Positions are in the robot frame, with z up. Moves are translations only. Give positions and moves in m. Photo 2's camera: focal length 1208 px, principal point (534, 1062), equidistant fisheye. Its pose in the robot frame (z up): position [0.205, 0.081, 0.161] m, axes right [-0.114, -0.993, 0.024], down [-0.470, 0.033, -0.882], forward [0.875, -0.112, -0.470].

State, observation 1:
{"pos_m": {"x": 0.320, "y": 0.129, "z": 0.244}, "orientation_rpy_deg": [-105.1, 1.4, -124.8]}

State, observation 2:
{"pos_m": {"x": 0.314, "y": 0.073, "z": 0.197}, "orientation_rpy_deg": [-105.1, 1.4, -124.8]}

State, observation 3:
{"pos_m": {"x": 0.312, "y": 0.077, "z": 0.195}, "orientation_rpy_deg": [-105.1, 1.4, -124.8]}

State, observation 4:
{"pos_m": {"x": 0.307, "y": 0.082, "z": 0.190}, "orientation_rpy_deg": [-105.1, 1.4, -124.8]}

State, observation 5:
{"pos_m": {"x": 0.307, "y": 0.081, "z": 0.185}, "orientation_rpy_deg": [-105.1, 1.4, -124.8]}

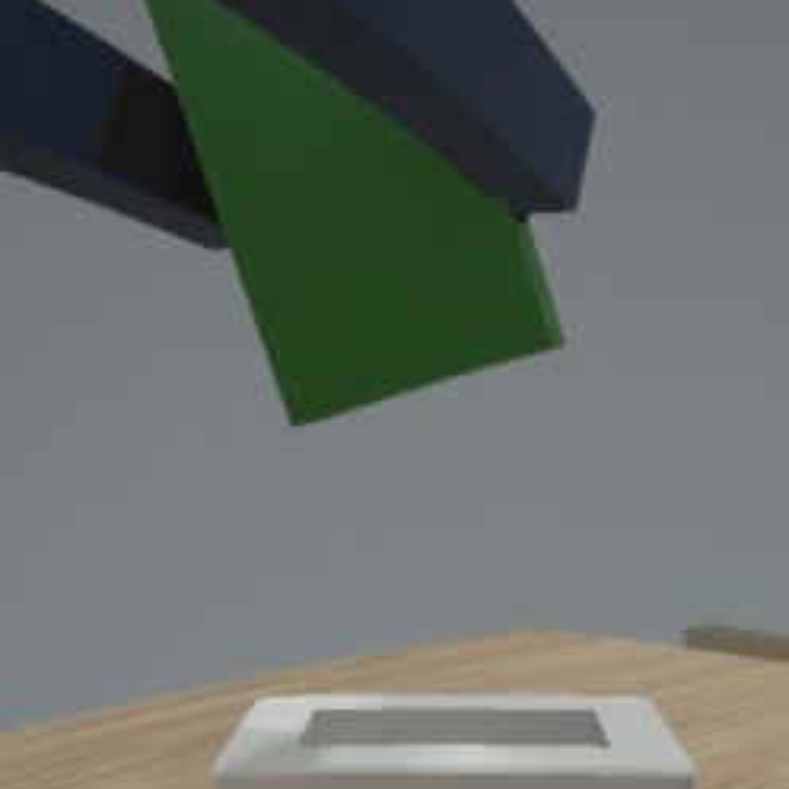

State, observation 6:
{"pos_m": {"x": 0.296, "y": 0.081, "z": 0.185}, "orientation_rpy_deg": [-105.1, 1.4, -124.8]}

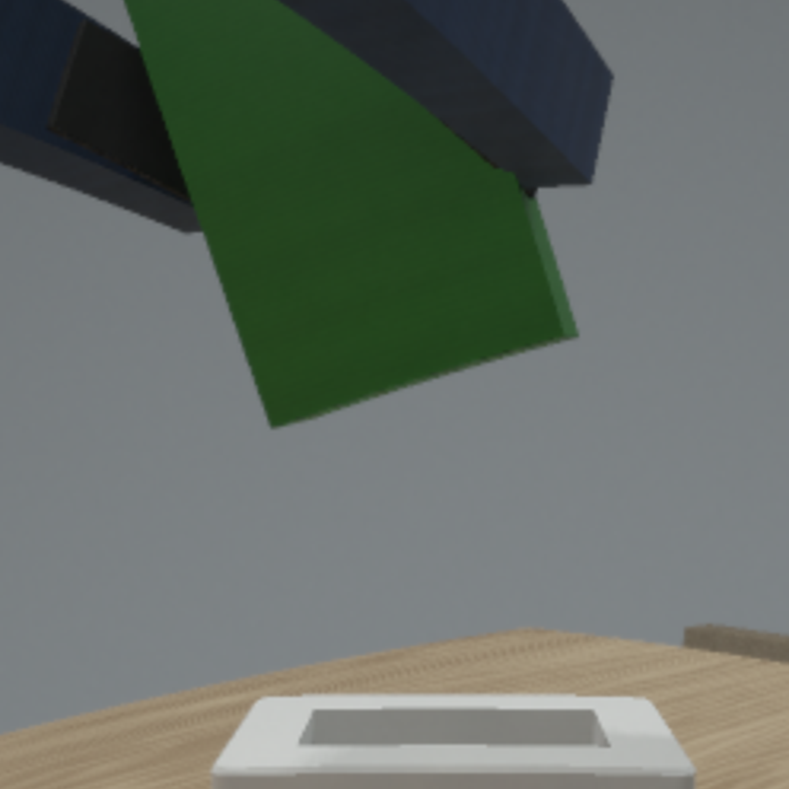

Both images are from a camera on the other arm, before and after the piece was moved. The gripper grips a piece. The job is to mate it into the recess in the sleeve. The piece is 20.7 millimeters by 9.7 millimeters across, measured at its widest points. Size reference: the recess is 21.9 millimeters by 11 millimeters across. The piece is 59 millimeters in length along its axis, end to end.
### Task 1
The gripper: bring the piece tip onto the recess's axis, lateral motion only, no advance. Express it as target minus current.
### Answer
{"x": -0.001, "y": -0.002, "z": 0.000}
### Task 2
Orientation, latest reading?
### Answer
[-105.1, 1.4, -124.8]
